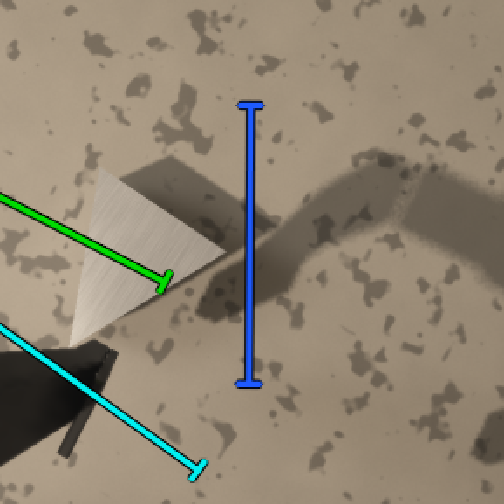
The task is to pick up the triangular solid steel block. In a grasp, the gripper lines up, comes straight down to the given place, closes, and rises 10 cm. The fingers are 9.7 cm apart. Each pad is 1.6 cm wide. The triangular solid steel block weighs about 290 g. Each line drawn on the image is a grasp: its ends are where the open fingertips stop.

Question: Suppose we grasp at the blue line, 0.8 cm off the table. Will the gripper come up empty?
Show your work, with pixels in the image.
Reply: Open fingertips: [248, 384] and [250, 105]
Way in: clear.
Between the pads: nothing. They close 0.3 cm to the side of it.
Answer: Yes.
